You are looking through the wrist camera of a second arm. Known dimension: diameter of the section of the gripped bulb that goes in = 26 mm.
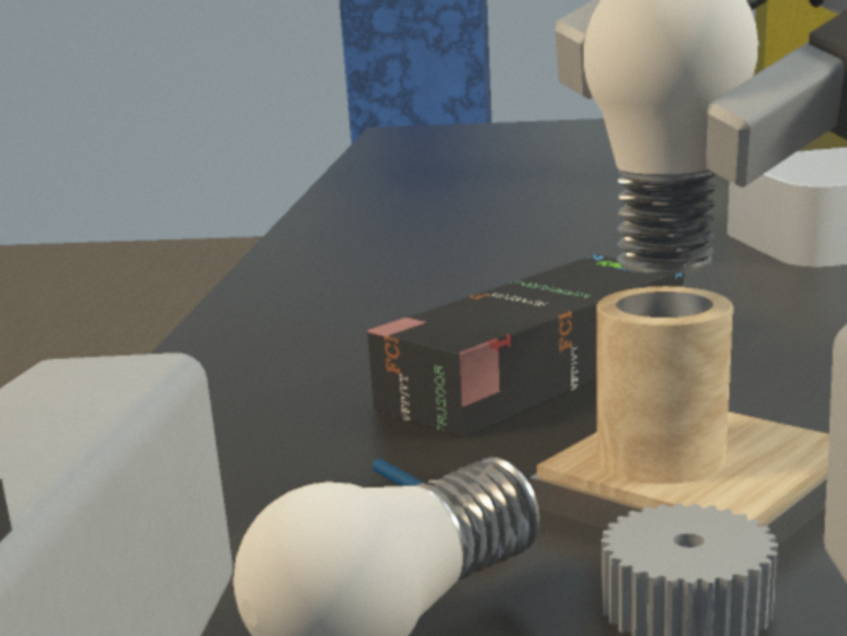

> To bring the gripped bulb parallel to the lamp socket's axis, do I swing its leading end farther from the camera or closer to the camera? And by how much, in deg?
0 degrees
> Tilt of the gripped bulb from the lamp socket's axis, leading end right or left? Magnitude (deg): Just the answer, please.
0 degrees
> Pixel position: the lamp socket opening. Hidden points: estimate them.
(664, 304)
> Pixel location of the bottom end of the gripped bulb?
(664, 263)
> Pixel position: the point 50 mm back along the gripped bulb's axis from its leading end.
(669, 69)
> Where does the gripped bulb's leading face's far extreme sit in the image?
(664, 253)
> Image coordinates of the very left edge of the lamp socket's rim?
(615, 304)
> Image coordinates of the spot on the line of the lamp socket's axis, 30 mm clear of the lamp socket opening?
(666, 194)
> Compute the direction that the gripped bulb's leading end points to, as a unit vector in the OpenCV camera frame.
[0.04, 0.91, 0.41]
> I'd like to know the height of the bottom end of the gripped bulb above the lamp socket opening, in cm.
1.14 cm
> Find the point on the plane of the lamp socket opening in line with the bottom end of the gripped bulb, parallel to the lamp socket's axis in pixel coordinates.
(663, 304)
